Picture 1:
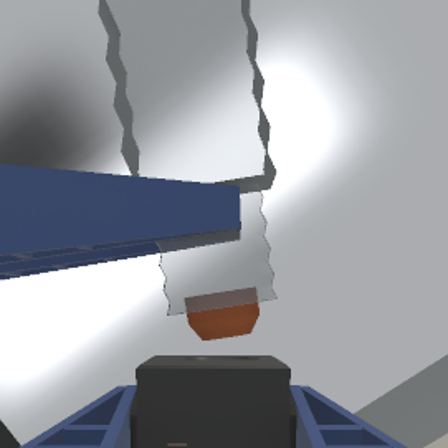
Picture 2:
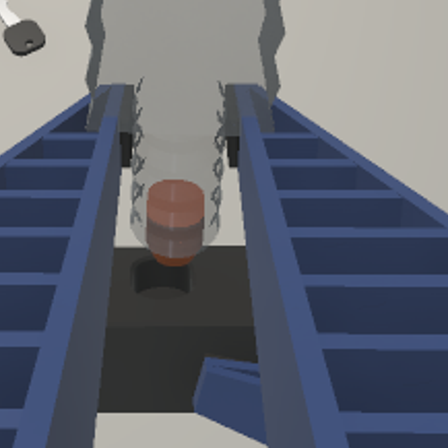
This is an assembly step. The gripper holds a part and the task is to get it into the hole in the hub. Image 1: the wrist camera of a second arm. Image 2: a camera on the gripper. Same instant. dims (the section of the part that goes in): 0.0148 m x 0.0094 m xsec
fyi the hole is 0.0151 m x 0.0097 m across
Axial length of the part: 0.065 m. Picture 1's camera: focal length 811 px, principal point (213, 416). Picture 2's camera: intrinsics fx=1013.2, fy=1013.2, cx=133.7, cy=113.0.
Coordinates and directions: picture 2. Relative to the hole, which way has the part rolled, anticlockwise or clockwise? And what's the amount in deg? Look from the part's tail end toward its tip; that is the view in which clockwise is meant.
clockwise, 2°
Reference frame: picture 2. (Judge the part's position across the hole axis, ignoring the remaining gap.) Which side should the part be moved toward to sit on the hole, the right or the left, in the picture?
left
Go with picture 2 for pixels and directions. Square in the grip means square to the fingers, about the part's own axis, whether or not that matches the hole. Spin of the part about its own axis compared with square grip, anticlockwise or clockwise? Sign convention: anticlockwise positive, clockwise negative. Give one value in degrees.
0
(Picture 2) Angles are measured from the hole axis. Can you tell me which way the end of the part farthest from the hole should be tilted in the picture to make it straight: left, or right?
Left
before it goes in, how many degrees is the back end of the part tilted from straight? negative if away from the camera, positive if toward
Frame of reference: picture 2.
+9°
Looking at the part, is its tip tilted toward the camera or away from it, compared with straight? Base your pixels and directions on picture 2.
away
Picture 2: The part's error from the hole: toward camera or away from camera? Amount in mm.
Away from camera, 1 mm.
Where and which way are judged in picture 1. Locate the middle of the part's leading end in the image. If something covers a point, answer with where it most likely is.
(226, 336)
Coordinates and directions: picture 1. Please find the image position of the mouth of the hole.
(222, 358)
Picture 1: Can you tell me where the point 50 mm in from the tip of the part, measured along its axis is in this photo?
(188, 82)
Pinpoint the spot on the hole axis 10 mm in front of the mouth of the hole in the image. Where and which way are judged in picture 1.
(222, 309)
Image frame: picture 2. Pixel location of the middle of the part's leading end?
(173, 248)
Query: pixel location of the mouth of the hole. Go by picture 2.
(162, 275)
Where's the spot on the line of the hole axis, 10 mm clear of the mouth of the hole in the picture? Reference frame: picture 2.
(161, 221)
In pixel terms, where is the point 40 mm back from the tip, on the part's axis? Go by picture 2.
(183, 25)
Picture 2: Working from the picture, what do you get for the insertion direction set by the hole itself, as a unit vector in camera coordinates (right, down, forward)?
[0.02, 0.95, 0.31]
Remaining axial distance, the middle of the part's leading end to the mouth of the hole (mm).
5 mm
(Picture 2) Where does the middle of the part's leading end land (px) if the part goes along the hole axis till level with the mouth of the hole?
(173, 273)
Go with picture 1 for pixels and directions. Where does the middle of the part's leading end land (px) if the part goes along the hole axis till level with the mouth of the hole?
(226, 358)
